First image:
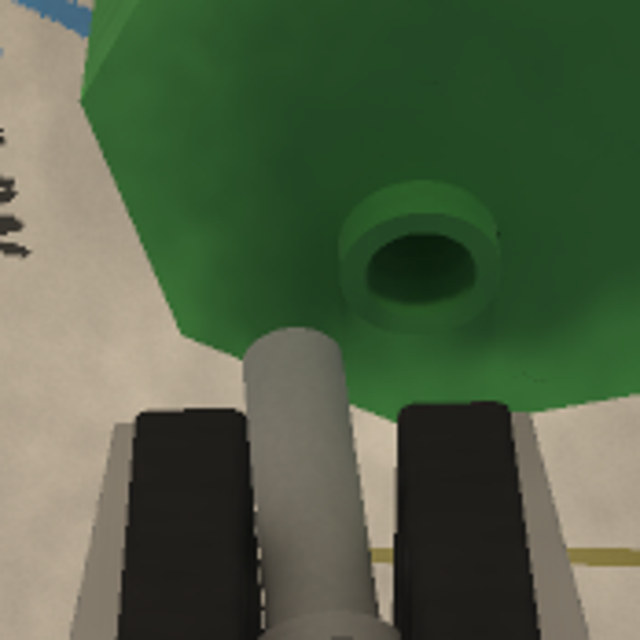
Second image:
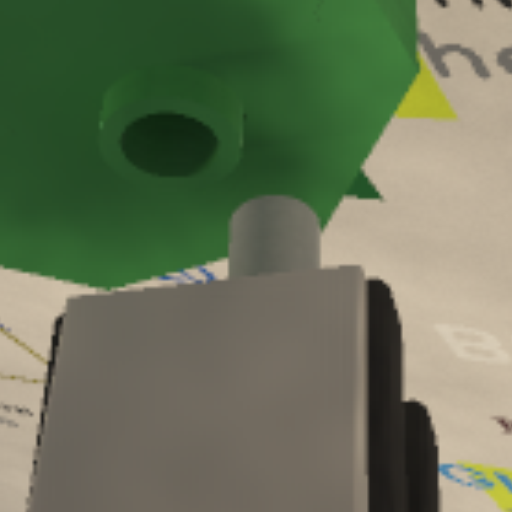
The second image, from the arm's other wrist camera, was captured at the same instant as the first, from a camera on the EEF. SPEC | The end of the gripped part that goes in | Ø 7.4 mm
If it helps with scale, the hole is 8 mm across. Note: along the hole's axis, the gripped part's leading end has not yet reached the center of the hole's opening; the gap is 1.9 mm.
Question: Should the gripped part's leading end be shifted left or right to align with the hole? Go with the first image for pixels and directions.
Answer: Right
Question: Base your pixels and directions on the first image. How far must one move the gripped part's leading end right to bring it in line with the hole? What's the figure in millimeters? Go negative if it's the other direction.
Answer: 9.6
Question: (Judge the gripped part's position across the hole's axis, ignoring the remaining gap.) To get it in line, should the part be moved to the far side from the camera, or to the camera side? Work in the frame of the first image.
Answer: To the camera side, 6.2 mm.
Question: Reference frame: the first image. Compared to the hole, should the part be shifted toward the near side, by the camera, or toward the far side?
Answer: Toward the near side, 6.2 mm.
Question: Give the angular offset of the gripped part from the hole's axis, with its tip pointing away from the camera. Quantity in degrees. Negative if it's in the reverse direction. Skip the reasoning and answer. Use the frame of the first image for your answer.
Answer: -2.1
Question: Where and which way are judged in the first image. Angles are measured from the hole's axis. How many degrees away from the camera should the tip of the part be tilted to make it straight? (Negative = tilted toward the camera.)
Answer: 2.1°
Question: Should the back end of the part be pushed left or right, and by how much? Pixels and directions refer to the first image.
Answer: Left, 4.4°
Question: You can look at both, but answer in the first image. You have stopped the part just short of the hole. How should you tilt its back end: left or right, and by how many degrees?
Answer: Left, 4.4°
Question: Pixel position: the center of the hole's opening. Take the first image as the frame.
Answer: (420, 276)
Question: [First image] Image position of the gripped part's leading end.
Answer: (292, 363)
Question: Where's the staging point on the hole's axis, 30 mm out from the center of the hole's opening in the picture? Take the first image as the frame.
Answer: (451, 617)
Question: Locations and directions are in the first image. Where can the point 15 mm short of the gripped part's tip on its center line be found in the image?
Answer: (311, 523)
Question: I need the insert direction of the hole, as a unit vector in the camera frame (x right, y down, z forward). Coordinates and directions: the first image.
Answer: [-0.02, -0.75, 0.66]
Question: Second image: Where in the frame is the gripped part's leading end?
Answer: (274, 225)
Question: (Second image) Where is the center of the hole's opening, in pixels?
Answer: (169, 146)
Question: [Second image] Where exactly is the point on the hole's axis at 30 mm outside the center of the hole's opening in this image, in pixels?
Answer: (137, 481)
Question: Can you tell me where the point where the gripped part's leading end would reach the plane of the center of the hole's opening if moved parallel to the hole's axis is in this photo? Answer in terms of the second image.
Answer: (275, 207)
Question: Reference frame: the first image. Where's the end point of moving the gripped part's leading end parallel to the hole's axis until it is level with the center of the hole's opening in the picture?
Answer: (292, 345)
